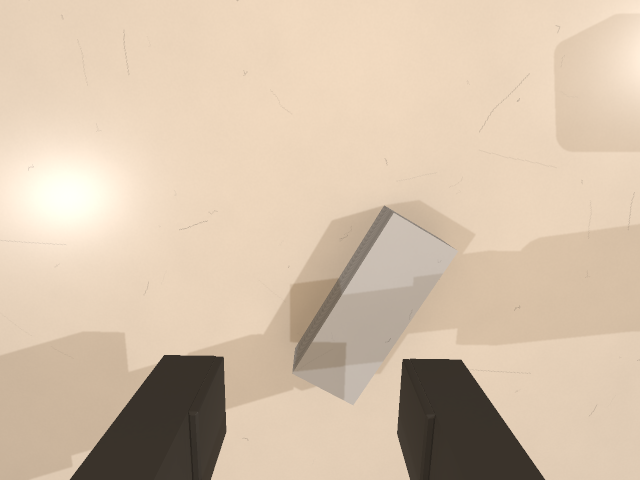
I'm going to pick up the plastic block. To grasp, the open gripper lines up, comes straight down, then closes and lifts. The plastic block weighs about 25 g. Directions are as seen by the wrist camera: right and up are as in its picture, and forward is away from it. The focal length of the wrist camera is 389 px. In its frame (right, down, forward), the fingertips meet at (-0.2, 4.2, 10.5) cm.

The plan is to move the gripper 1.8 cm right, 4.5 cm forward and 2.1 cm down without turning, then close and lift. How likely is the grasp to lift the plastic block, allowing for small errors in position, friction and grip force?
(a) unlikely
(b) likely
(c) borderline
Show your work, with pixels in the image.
Open fingertips: (300, 401) and (422, 403)
Their height above the table: 0.5 cm
Way in: clear.
The fingers overlap it by 1.3 cm from their tips.
They only catch its edge, so the first finger pushes it aside.
Answer: a
